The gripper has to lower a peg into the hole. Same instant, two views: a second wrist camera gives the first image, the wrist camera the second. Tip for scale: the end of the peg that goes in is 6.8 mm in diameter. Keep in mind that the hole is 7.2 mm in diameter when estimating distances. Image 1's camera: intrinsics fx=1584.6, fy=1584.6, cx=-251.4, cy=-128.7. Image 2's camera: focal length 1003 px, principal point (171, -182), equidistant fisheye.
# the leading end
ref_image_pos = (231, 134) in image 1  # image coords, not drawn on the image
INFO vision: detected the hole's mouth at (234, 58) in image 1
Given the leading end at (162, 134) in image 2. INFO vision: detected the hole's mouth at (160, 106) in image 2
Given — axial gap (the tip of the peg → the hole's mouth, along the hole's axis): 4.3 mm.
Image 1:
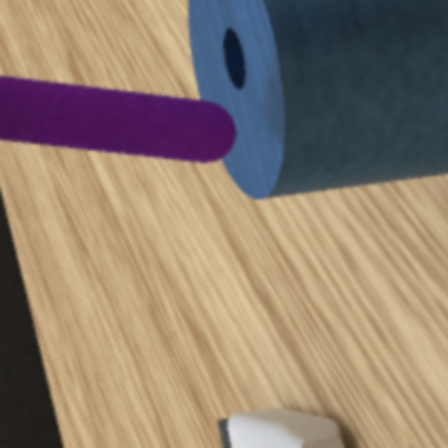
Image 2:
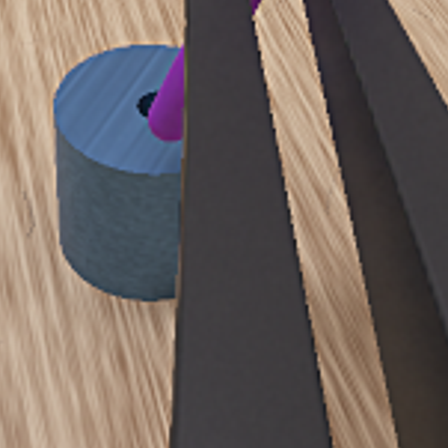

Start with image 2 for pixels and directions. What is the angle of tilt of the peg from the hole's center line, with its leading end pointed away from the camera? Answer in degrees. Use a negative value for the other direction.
-1
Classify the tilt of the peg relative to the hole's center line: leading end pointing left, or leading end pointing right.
left
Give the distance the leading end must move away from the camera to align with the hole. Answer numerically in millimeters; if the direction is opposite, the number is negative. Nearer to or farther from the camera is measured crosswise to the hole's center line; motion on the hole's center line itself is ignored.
11.3
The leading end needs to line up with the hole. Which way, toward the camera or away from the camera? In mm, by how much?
away, 11.3 mm
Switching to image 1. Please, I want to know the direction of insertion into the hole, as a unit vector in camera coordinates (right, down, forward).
[0.99, -0.13, 0.03]
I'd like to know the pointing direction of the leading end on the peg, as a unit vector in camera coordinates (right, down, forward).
[0.96, 0.14, 0.23]
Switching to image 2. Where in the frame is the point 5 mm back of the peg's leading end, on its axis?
(175, 110)
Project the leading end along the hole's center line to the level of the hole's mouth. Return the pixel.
(161, 155)
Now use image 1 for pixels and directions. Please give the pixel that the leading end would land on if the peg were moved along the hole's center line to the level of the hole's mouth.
(269, 129)
